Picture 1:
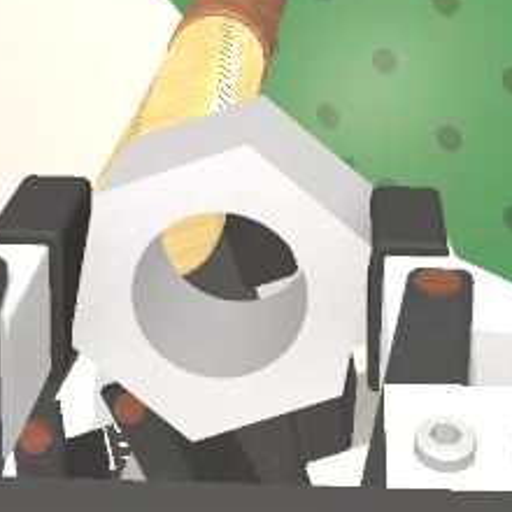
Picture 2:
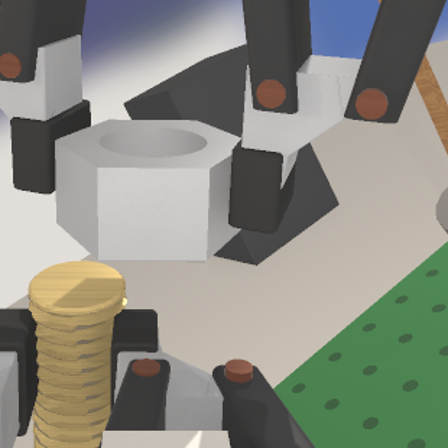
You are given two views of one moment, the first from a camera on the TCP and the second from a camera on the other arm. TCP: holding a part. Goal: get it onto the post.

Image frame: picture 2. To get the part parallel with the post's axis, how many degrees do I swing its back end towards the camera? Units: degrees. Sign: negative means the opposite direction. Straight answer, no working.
2
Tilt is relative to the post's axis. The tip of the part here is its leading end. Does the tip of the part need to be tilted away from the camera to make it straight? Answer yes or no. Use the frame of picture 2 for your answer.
yes
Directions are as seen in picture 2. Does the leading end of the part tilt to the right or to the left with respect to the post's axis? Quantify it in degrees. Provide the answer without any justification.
0°
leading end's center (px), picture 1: (238, 228)
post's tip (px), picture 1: (153, 220)
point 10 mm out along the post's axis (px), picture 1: (139, 256)
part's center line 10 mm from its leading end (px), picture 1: (228, 266)
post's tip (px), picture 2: (77, 282)
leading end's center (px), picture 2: (152, 225)
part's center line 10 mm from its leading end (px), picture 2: (152, 176)
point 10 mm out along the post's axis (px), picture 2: (76, 237)
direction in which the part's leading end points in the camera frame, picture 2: [-0.02, 0.97, 0.26]
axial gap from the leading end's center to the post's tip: 12 mm
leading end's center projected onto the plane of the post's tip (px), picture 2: (151, 282)
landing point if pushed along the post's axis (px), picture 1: (248, 185)
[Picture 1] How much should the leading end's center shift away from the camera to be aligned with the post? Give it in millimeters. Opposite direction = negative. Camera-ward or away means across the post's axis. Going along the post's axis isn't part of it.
9
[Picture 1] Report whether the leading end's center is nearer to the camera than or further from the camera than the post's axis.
nearer
